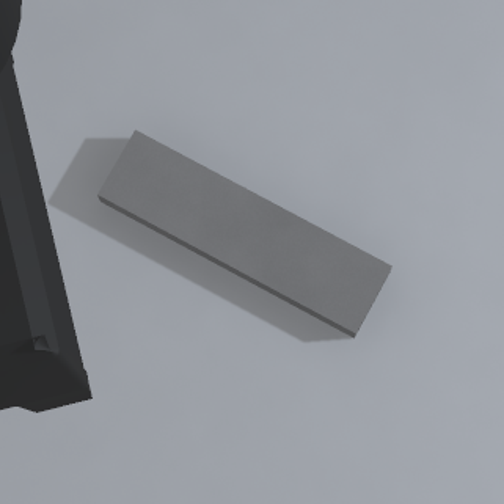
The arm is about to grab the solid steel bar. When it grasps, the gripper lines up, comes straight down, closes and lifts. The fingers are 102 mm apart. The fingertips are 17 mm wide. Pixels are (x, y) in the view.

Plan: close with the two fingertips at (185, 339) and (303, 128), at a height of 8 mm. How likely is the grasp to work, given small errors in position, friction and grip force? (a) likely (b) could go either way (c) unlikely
a
